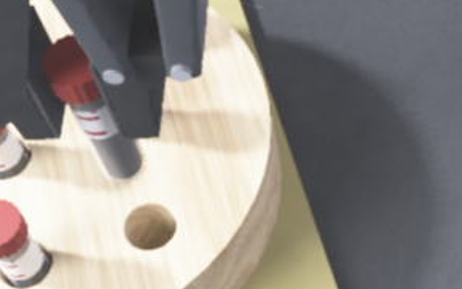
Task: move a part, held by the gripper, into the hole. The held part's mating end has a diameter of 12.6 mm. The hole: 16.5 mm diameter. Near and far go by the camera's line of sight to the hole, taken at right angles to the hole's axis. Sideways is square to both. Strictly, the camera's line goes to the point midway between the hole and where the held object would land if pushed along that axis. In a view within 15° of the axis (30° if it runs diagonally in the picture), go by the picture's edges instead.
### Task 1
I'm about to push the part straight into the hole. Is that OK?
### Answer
Yes. It's lined up and straight, so push it straight in.
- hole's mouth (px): [151, 226]
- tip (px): [125, 165]
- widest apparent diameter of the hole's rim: 54 px
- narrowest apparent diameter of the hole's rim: 46 px
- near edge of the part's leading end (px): [132, 181]
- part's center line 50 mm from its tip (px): [74, 59]
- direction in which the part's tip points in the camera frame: [0.08, 0.46, 0.89]
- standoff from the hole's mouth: 36.2 mm
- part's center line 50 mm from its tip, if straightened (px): [75, 59]
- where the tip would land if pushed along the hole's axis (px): [153, 224]
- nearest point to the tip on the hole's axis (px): [123, 167]
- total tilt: 0°
